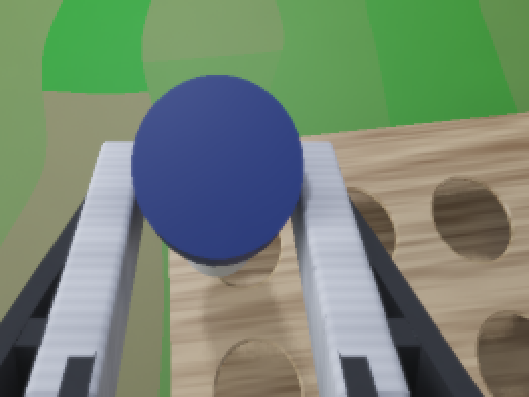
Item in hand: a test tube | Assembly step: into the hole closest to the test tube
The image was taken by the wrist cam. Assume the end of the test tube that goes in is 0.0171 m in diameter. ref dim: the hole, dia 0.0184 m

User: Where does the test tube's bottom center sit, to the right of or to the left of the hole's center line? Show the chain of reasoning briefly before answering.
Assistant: Bottom at (217, 230), hole at (243, 242)
Gap along the axis ≈ 23.3 mm
Pushed straight in, it lands at (224, 250)
Its miss has a component of 19.0 px to the left
Scale that way ≈ 4.01 px/mm
Offset = 19.0 / 4.01 = 4.7 mm
=> Left

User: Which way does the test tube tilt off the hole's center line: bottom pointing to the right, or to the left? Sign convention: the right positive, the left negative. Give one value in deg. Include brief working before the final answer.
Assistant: Bottom at (217, 230)
50 mm back along its center line: (217, 182)
If it were straight, that would be at (190, 154)
The difference has a component of 27.3 px to the right
At about 6.96 px/mm, that's 27.3 / 6.96 = 3.9 mm
Its tail end leans asin(3.9 / 50) = 4° that way, so its bottom points to the left
=> -4

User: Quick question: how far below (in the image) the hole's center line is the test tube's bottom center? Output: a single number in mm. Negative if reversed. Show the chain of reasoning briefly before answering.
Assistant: Bottom at (217, 230), hole at (243, 242)
Gap along the axis ≈ 23.3 mm
Pushed straight in, it lands at (224, 250)
Its miss has a component of 8.3 px toward the bottom of the picture
Scale that way ≈ 4.62 px/mm
Offset = 8.3 / 4.62 = 1.8 mm
=> 1.8

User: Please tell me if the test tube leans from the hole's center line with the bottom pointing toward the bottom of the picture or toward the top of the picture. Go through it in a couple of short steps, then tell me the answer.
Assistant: Bottom at (217, 230)
50 mm back along its center line: (217, 182)
If it were straight, that would be at (190, 154)
The difference has a component of 28.4 px toward the bottom of the picture
At about 7.38 px/mm, that's 28.4 / 7.38 = 3.8 mm
Its tail end leans asin(3.8 / 50) = 4° that way, so its bottom points toward the top of the picture
=> Up
